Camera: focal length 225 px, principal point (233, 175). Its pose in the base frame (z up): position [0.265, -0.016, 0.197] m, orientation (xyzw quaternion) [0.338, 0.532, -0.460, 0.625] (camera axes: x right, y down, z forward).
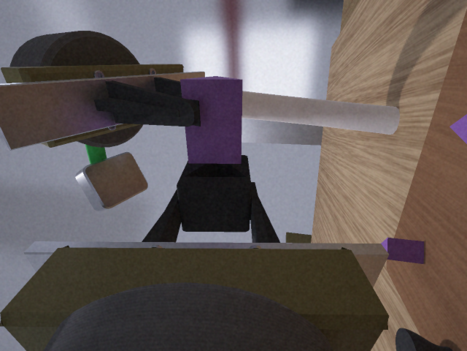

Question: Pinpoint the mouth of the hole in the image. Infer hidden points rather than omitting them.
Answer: (216, 168)
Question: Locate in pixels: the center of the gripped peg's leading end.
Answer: (216, 157)
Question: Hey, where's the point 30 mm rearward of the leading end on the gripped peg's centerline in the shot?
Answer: (213, 97)
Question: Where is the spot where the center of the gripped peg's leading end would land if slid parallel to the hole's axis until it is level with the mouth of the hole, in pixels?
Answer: (216, 171)
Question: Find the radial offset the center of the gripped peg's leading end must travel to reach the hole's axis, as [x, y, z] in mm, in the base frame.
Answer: [-0.3, -2.4, 0.6]
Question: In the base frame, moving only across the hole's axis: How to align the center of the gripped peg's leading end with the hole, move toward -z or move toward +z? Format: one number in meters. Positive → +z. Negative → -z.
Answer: 0.001
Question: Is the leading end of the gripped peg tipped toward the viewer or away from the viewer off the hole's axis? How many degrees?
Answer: 0 deg
